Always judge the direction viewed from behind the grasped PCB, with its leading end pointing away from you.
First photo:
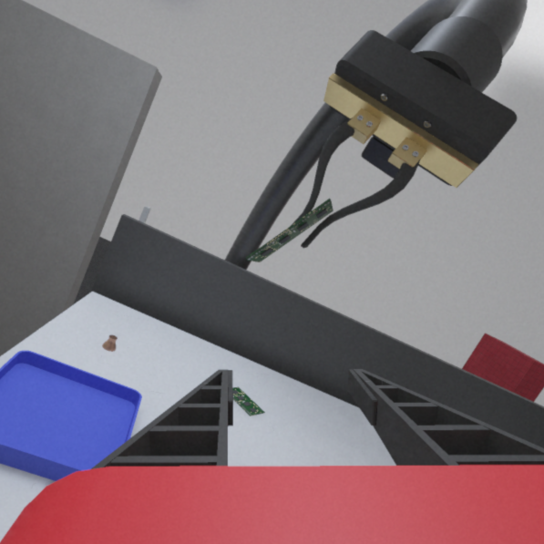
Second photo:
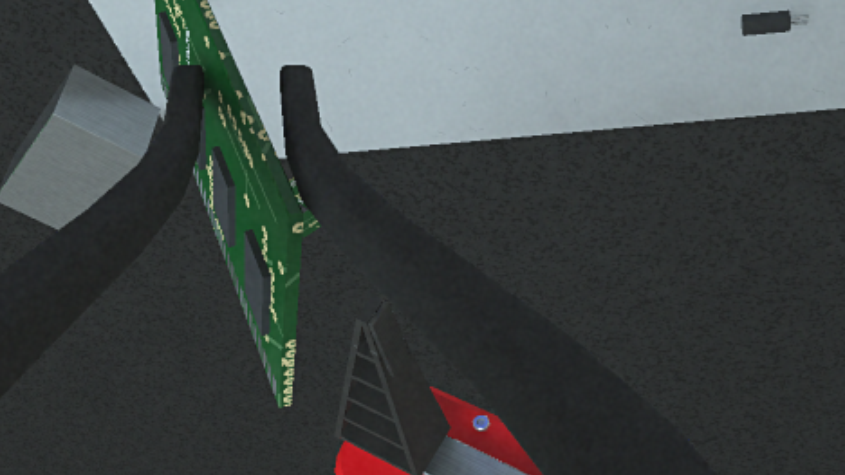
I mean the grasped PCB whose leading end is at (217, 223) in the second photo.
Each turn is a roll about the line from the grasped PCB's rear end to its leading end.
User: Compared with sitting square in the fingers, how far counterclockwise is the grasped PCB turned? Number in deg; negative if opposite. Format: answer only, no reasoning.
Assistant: 17.0

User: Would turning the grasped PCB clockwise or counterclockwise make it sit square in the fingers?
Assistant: clockwise
